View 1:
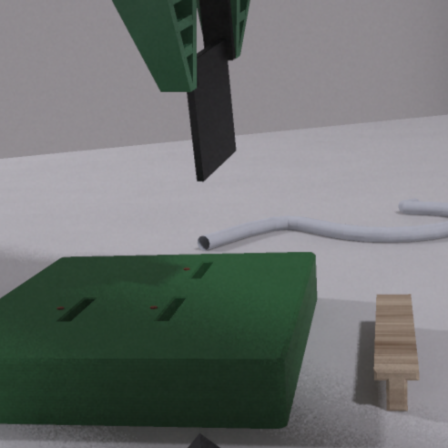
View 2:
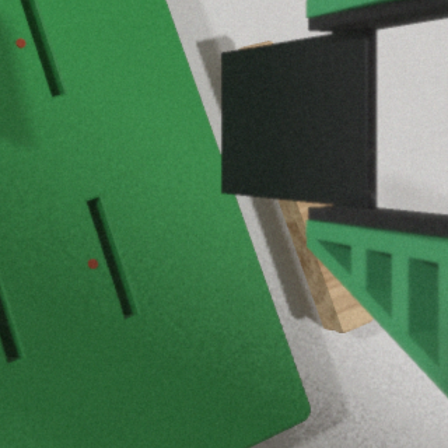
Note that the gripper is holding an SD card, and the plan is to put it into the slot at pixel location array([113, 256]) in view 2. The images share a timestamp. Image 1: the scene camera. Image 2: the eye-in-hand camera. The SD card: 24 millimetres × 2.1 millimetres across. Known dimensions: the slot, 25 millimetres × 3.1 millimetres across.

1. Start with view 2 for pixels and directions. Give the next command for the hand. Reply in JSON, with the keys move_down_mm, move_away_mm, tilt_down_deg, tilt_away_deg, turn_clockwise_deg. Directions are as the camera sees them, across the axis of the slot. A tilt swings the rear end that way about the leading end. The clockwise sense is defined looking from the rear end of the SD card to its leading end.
{"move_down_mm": 16.6, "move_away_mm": -11.8, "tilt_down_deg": -14, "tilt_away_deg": 1, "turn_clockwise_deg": -14}
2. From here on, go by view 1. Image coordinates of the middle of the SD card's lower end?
(217,166)
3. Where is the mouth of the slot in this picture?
(171,308)
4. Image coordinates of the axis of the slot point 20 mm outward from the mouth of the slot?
(166,233)
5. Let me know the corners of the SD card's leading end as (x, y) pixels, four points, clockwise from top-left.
(196,181), (229,151), (236,151), (204,182)
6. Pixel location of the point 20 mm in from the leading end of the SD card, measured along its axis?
(209,94)
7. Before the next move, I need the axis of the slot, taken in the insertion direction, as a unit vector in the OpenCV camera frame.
[0.06, 0.98, 0.18]
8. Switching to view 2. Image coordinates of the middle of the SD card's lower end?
(225,123)
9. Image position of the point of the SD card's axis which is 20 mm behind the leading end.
(308,120)
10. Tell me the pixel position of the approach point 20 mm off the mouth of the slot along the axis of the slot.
(159,246)
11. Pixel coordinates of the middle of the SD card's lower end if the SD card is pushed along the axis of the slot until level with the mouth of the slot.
(134,164)
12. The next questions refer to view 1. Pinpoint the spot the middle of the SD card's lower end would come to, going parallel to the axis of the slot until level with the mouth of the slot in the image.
(223,292)
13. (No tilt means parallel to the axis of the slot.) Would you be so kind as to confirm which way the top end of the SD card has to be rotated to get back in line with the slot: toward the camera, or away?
Away
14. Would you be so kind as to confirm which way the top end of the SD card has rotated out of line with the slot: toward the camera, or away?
Toward
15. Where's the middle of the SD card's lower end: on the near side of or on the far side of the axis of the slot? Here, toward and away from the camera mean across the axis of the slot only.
Far side
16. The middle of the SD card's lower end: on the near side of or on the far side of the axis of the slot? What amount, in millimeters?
14 mm to the far side
